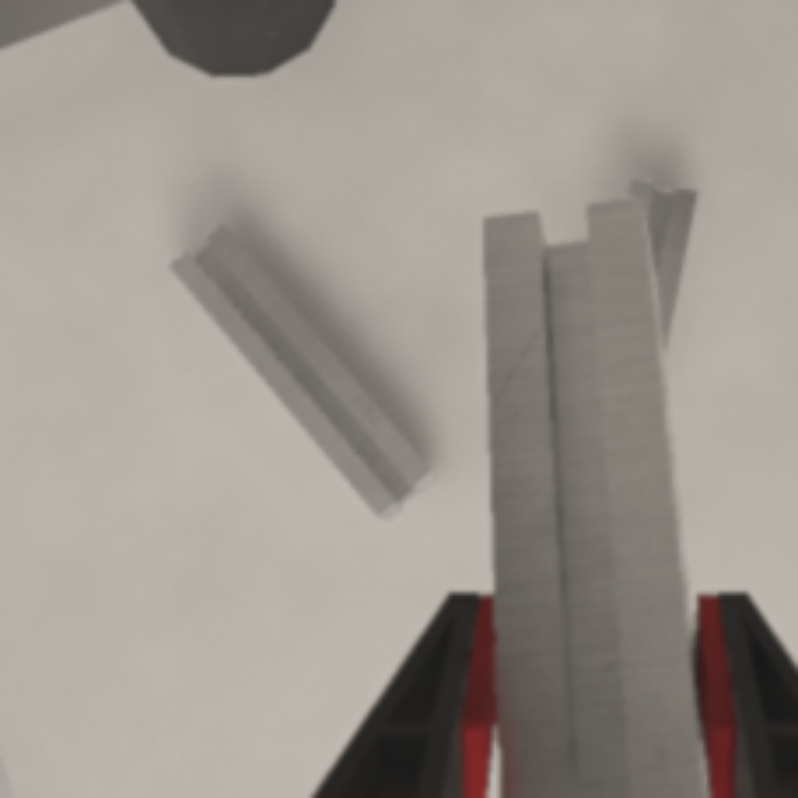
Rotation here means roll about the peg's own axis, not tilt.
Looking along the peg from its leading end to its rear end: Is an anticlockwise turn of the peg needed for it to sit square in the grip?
yes
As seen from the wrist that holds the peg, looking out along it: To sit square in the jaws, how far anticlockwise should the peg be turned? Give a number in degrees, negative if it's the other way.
-7.0
